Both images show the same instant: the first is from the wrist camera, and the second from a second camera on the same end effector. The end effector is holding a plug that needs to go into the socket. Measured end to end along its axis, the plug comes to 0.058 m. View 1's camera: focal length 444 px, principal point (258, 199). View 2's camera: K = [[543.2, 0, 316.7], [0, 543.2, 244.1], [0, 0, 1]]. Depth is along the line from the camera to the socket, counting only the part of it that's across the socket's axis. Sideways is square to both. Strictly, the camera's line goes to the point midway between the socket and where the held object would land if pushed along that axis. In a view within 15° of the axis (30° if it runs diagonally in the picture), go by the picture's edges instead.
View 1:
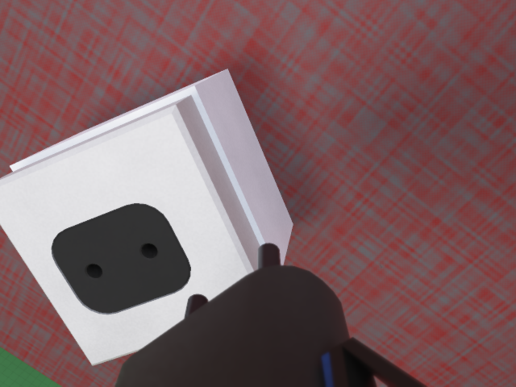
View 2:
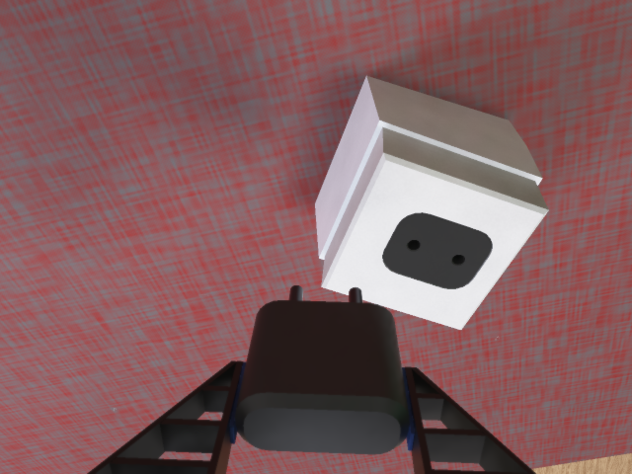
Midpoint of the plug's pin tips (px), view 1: (232, 276)
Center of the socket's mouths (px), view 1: (121, 261)
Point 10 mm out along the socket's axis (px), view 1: (108, 279)
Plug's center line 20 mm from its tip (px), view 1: (225, 354)
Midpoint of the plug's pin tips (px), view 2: (326, 290)
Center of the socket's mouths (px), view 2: (436, 252)
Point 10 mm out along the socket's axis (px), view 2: (438, 269)
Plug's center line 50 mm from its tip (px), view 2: (322, 405)
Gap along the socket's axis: 3.8 cm
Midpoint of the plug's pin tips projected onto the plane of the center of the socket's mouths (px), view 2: (332, 224)
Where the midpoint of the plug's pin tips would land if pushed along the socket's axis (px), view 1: (247, 207)
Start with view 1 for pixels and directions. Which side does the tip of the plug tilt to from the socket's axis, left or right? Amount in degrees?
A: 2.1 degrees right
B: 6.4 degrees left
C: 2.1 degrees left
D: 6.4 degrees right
B
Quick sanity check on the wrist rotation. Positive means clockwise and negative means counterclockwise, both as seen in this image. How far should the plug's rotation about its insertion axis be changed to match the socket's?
18.0°
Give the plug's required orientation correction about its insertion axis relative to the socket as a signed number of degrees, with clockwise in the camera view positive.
18.0°
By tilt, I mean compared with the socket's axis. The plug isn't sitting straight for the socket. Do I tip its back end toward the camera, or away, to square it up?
Toward
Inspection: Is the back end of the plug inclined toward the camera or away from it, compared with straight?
The back end is inclined 5.5° away from the camera.
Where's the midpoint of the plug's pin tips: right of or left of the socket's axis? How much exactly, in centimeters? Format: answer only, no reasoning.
Right, 2.5 cm
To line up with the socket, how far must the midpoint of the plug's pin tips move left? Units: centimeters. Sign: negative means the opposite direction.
2.5
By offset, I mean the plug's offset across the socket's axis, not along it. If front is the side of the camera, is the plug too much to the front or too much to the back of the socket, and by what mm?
Too much to the front, 34 mm.
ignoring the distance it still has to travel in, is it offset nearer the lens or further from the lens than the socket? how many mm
nearer the lens, 34 mm
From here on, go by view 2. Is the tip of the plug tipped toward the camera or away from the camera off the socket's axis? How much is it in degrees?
Away, 7.7 degrees
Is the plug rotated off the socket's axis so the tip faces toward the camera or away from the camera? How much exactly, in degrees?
Away, 7.7 degrees
